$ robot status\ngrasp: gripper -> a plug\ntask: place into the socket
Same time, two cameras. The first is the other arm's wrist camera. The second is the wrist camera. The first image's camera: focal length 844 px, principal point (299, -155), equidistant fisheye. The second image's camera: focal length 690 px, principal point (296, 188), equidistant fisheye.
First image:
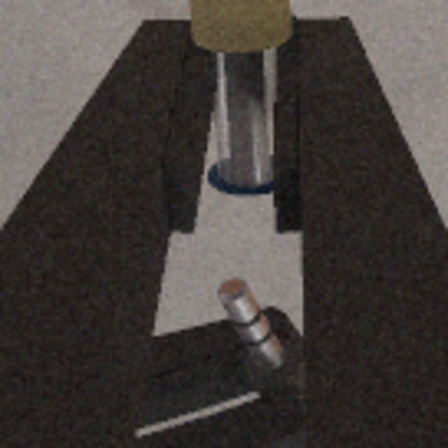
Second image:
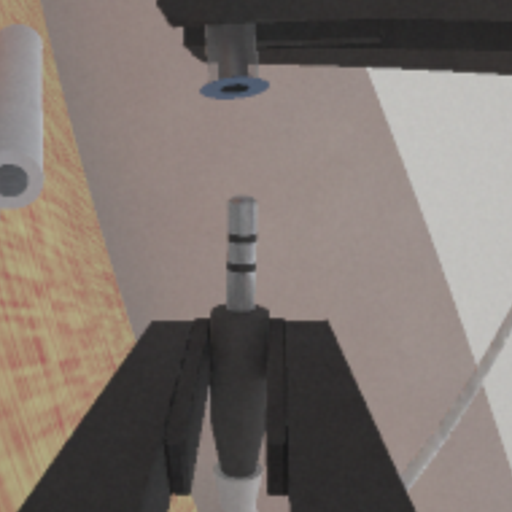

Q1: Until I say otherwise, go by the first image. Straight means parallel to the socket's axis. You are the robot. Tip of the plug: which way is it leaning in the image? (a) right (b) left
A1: b

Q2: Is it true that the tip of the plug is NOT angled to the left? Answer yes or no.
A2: no

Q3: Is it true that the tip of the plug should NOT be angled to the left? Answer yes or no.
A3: yes

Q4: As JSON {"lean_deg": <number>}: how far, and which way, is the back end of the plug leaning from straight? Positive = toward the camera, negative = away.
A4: {"lean_deg": -8}

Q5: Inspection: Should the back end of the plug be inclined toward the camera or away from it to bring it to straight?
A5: The back end should be inclined 8° toward the camera.

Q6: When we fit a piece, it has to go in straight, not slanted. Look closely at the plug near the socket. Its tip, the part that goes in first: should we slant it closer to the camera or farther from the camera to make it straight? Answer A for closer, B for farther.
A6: B

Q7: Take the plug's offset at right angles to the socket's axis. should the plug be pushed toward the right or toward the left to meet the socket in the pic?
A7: toward the right
